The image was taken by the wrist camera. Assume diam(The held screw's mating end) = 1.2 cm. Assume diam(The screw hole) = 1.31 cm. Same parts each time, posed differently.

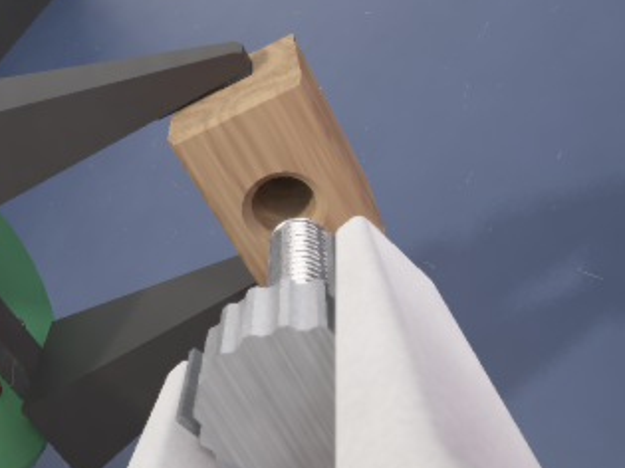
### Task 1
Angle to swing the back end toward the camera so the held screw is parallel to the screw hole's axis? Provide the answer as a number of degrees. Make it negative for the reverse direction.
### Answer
-4
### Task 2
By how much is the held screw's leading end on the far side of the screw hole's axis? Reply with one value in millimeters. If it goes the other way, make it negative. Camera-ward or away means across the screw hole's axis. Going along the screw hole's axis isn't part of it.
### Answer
3
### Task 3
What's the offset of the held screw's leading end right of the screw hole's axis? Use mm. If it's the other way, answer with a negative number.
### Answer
2
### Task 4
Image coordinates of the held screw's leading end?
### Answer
(299, 243)

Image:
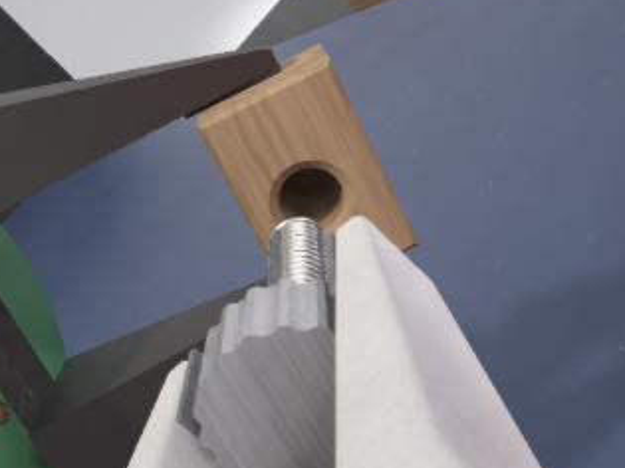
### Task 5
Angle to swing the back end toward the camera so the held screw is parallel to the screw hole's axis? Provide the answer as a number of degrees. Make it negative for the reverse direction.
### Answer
7
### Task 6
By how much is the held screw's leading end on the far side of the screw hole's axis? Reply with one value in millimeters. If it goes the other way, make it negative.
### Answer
6
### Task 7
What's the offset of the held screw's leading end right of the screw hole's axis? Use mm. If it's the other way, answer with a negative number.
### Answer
-4
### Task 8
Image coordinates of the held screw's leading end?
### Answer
(299, 243)

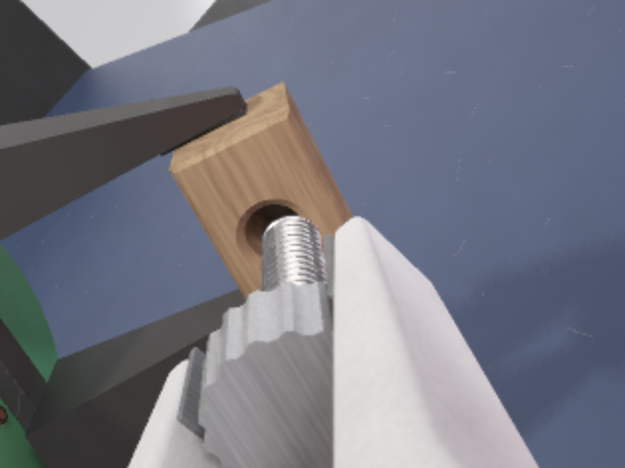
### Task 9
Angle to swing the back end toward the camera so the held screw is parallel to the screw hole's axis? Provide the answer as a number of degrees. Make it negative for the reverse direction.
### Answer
4
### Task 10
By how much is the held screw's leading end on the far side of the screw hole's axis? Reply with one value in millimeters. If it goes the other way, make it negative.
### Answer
-7
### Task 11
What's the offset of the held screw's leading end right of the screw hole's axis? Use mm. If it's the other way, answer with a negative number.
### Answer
3
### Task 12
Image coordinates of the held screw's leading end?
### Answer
(291, 241)

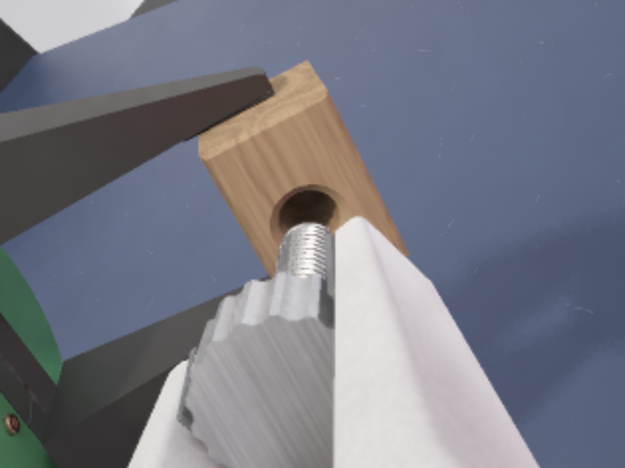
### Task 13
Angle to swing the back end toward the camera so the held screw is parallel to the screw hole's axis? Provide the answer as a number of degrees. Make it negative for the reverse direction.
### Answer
-4
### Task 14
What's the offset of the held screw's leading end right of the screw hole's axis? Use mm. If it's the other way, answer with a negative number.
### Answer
-2
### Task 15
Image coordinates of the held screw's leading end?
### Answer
(310, 249)

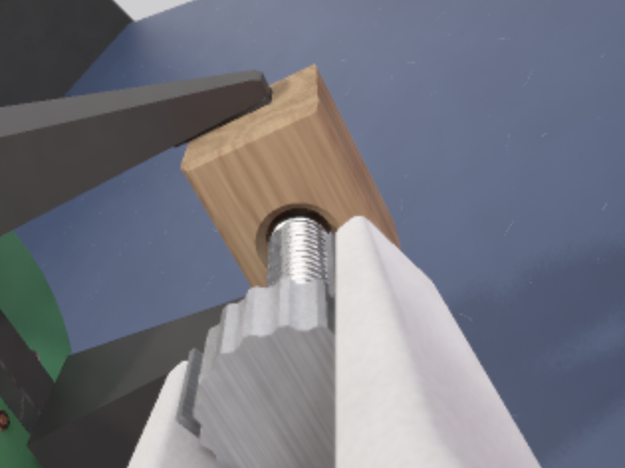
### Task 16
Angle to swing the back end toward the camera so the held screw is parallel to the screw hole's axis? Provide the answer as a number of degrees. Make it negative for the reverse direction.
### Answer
0
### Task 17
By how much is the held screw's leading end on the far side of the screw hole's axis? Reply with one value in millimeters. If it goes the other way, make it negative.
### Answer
0
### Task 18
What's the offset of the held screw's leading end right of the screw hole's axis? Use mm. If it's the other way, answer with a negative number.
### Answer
0
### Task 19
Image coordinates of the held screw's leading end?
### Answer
(299, 243)

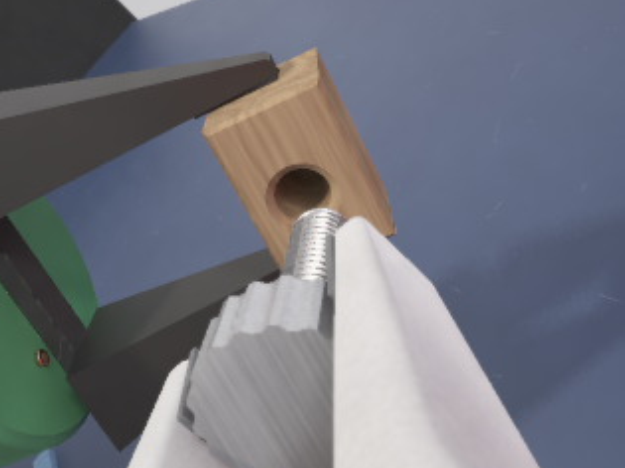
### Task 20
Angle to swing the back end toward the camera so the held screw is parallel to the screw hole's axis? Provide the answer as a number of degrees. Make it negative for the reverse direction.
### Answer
2
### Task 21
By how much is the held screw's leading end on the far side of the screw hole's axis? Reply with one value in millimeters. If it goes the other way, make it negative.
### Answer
-5
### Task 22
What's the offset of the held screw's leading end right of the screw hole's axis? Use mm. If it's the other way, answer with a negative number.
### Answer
4
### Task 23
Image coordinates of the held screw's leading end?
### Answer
(322, 234)

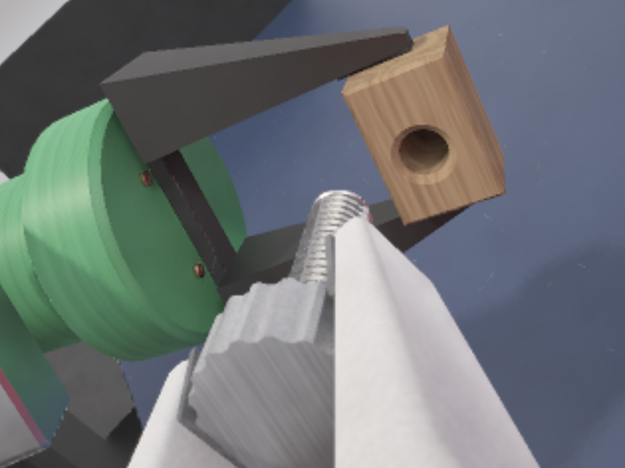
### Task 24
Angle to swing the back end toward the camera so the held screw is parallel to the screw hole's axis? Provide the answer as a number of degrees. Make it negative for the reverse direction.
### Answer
6
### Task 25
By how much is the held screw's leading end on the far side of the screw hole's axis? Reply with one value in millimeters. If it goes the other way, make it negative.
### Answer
-10
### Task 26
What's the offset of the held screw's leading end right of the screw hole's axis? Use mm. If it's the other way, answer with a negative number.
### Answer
-14
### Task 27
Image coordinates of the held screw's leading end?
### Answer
(341, 214)

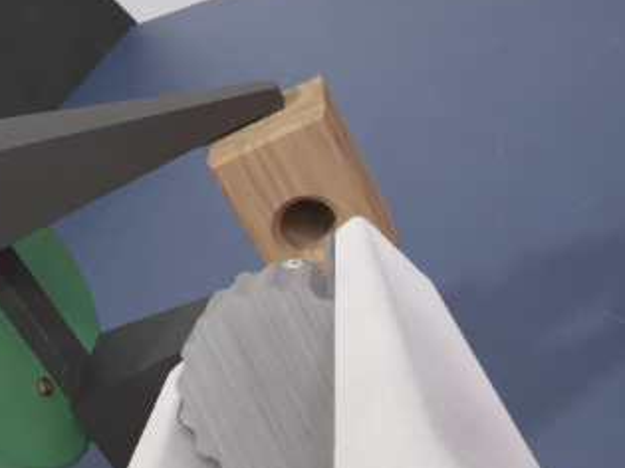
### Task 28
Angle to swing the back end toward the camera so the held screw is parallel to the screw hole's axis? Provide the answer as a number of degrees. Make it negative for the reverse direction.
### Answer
-15
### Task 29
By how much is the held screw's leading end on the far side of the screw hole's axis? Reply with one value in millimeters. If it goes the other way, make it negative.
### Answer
0
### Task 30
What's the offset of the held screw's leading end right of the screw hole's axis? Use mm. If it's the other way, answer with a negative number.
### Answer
-2
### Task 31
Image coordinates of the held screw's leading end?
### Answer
(298, 286)
